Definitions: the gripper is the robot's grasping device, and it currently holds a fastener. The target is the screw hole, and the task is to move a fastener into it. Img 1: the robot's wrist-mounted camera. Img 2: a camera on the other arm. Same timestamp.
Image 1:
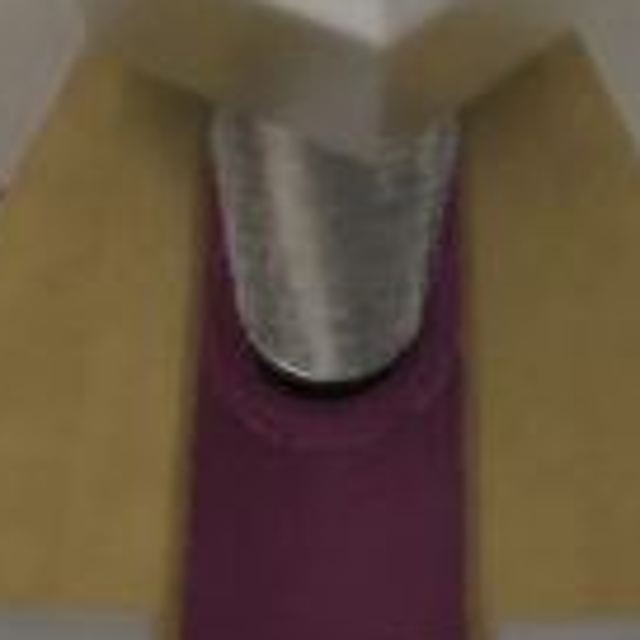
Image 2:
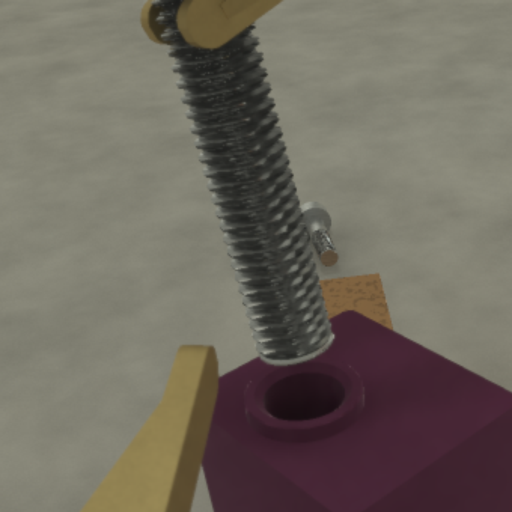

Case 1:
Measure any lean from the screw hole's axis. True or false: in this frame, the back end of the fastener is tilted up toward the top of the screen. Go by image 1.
True

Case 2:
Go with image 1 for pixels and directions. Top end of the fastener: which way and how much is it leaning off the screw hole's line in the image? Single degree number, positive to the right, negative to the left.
8.2°

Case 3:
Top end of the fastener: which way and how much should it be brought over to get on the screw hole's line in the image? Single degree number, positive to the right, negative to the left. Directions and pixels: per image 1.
-8.2°

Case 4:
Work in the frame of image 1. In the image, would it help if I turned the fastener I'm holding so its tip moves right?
Yes

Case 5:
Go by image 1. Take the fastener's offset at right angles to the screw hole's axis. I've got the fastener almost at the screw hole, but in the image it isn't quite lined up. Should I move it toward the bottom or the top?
top

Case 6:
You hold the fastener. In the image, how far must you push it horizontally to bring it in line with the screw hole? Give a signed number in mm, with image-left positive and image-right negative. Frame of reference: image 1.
+2.5 mm

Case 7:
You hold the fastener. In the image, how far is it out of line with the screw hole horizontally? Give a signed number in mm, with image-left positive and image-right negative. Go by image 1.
-2.5 mm

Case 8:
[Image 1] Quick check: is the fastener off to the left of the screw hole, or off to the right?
It's off to the right.
